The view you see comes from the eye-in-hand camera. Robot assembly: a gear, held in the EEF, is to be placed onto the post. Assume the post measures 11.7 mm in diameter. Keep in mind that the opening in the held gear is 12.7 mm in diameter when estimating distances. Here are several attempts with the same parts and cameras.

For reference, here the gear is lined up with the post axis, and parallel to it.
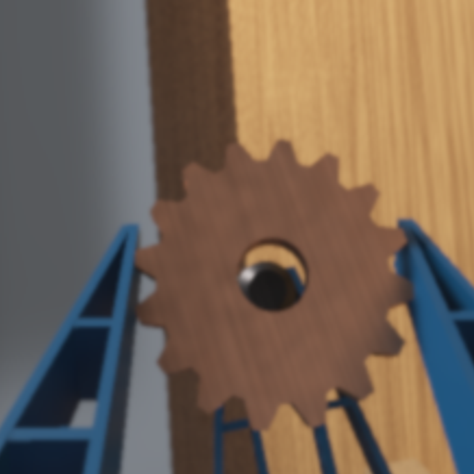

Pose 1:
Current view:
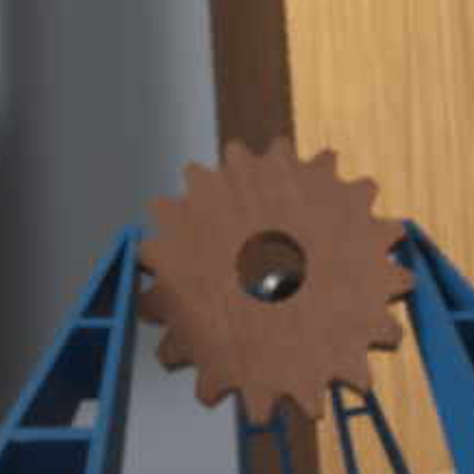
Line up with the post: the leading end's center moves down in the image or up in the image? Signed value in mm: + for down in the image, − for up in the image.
1
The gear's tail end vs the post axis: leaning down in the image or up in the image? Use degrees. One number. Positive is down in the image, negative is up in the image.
-6.3
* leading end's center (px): [272, 277]

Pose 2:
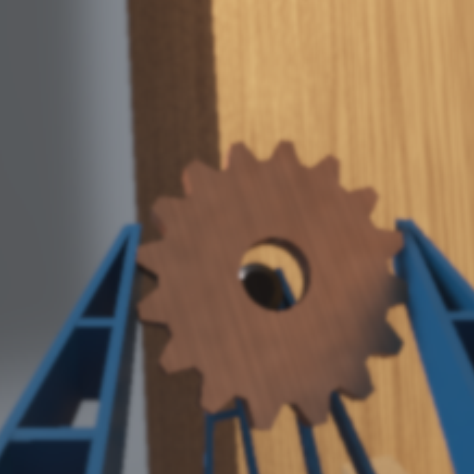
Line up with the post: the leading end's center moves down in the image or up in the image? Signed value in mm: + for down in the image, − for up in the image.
-2
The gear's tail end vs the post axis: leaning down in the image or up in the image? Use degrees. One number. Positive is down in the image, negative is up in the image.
-0.4
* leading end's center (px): [268, 280]

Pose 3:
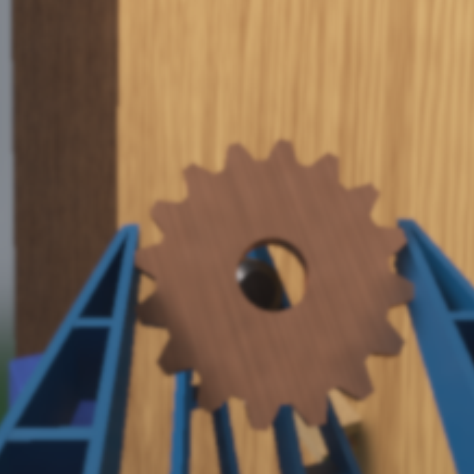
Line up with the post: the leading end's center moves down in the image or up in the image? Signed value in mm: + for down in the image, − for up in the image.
3
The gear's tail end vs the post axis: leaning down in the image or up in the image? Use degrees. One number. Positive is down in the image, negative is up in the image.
-13.0
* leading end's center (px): [270, 280]

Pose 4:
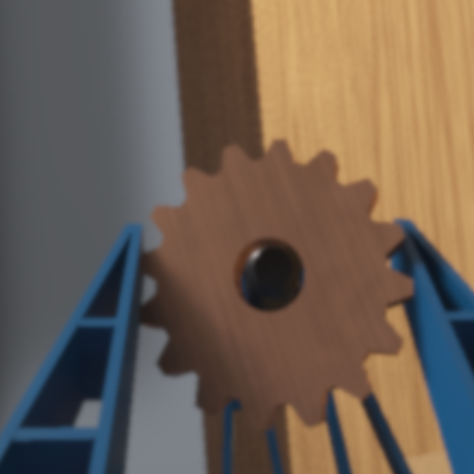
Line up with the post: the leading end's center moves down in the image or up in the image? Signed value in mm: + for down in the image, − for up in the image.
-4
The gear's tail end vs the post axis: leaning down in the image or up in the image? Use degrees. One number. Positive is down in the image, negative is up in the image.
0.0
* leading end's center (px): [275, 280]

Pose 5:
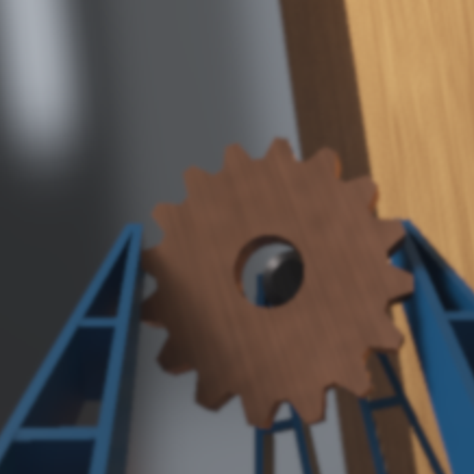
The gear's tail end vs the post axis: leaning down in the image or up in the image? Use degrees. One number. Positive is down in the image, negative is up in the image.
-2.5
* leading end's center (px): [275, 279]

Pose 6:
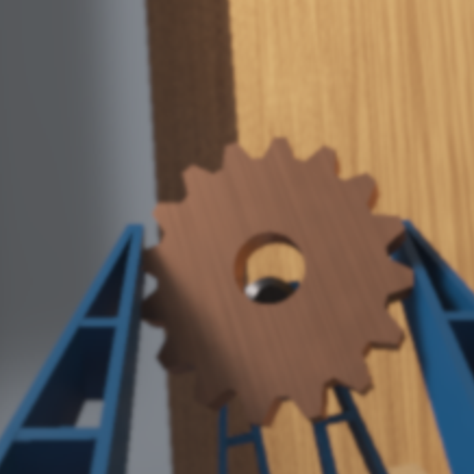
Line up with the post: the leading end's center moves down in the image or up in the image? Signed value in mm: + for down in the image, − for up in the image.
3
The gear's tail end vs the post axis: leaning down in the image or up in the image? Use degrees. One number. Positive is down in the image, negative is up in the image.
-5.1
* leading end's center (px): [276, 278]
